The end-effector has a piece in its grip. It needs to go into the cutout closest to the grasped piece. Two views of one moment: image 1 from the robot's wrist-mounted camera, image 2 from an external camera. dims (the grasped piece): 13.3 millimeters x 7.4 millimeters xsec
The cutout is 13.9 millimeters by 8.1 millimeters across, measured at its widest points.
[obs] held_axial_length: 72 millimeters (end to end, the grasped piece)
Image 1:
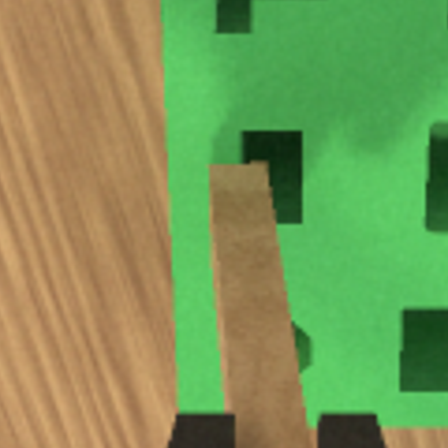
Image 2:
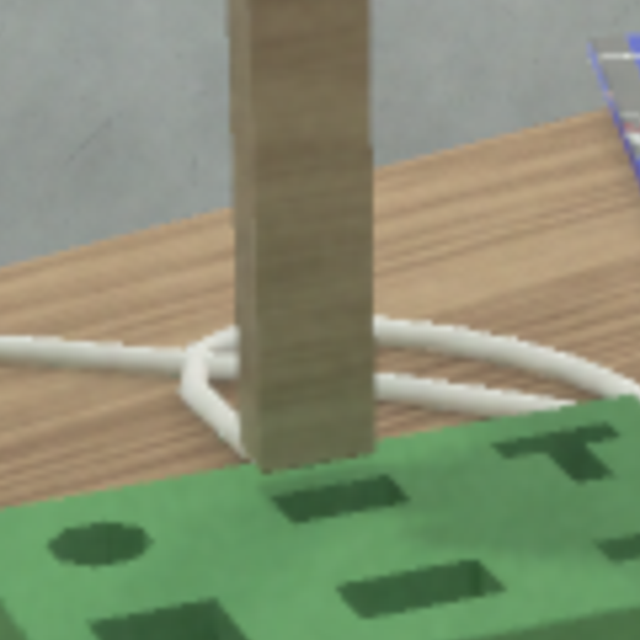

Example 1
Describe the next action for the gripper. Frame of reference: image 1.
Tilt the piece's tail end 4.3° left, pivoting on its tip. Shift the piece 4.5 mm right and 2.1 mm to the near side. Then slide it straight in.
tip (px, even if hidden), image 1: (237, 207)
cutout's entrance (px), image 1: (272, 178)
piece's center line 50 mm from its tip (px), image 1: (265, 432)
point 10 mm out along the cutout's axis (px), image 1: (272, 215)
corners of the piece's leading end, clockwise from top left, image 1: (212, 166), (260, 165), (261, 246), (214, 248)
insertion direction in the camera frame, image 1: [-0.01, -0.55, 0.83]
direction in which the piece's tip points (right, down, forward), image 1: [-0.09, -0.55, 0.83]
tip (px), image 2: (307, 452)
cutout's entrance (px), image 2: (340, 499)
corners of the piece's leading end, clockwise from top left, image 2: (246, 449), (349, 430), (369, 455), (264, 474)
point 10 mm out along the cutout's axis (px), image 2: (336, 415)
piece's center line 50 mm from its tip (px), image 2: (299, 32)
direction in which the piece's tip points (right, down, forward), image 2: [-0.02, 0.90, 0.43]
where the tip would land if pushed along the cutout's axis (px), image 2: (309, 486)
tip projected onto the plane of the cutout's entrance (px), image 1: (238, 192)
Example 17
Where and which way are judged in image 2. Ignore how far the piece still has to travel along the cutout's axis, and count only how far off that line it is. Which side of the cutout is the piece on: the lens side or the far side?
the far side
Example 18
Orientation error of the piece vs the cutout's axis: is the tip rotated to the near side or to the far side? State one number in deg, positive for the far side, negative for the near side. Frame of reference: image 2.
4.1
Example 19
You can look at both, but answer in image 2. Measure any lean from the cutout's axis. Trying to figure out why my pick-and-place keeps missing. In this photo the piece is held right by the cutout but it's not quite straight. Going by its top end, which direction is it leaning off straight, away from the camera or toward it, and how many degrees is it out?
Toward the camera, 4.1°
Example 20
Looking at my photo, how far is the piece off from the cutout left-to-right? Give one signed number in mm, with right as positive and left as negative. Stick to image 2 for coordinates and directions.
-3.4 mm
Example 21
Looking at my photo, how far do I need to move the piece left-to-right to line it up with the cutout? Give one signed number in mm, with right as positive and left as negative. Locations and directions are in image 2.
+3.4 mm
